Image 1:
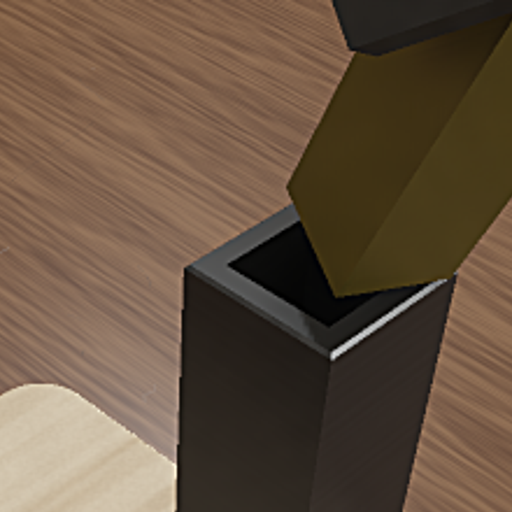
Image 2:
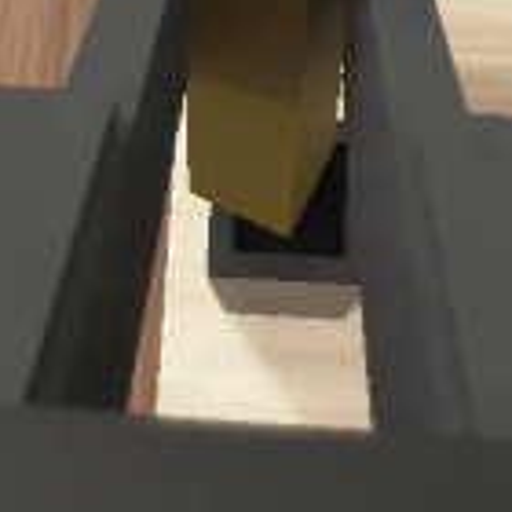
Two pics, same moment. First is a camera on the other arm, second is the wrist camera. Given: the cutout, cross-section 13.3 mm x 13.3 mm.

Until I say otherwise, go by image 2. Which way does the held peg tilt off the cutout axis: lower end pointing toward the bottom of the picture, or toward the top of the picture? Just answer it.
down
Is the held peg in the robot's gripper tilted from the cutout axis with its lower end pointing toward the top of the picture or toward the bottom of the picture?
down
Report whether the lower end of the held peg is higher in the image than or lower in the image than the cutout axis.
higher
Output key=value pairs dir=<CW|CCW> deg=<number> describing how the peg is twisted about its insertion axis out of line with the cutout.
dir=CW deg=22
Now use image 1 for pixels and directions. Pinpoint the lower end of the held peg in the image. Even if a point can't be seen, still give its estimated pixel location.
(365, 237)
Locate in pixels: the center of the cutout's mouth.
(321, 266)
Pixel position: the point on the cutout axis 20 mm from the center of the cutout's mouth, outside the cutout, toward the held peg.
(346, 76)
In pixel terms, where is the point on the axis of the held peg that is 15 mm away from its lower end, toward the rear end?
(433, 129)
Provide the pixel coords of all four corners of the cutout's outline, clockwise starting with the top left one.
(225, 265), (314, 211), (416, 268), (328, 327)
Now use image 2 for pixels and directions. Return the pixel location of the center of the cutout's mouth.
(290, 196)
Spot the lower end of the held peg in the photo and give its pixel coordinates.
(261, 172)
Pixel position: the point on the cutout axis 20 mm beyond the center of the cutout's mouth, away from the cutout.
(292, 170)
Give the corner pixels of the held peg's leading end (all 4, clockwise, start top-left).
(238, 114), (326, 151), (286, 233), (195, 192)
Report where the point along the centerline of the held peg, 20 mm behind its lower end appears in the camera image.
(266, 77)
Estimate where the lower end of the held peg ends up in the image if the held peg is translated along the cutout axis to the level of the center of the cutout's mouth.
(261, 175)
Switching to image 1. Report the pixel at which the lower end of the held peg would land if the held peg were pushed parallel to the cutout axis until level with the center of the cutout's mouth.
(361, 261)
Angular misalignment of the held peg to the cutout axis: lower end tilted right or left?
left
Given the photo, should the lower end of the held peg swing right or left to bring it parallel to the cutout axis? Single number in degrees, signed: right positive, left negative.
16
